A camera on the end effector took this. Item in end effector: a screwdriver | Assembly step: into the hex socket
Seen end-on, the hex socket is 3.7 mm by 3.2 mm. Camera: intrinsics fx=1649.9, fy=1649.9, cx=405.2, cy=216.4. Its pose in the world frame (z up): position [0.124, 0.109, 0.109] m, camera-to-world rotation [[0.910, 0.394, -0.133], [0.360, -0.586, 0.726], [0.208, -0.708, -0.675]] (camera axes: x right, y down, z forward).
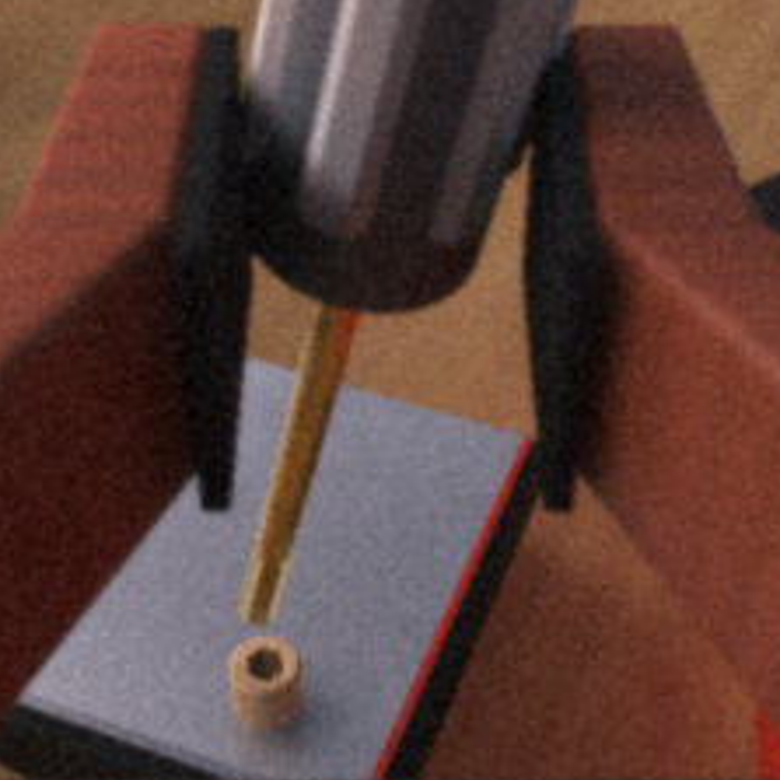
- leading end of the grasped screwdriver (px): [256, 612]
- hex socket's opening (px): [265, 663]
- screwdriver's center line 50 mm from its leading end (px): [364, 211]
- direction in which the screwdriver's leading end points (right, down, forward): [-0.21, 0.70, 0.68]
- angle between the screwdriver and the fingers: 85°
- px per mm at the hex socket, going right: 11.1
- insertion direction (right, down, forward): [-0.01, 0.78, 0.63]
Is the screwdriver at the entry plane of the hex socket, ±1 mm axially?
no
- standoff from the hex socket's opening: 7 mm
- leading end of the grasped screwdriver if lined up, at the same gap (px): [261, 614]
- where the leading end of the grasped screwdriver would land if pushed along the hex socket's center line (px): [260, 661]
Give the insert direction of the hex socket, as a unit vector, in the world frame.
[0.21, 0.00, -0.98]
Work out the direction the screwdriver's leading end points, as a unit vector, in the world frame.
[0.00, 0.01, -1.00]
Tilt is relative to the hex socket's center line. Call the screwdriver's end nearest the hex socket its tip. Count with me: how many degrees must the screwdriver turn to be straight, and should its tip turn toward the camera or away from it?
6 degrees, toward the camera.
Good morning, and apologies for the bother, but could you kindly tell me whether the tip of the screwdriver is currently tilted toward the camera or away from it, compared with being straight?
Away
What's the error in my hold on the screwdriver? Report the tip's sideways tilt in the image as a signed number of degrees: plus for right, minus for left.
-11°
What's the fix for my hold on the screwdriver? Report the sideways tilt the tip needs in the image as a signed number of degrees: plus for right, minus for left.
11°
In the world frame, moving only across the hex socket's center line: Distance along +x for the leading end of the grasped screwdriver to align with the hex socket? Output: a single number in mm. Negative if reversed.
0
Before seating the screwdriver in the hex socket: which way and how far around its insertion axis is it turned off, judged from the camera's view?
counterclockwise 21°
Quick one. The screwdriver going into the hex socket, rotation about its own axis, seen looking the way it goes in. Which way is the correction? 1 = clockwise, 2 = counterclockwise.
1
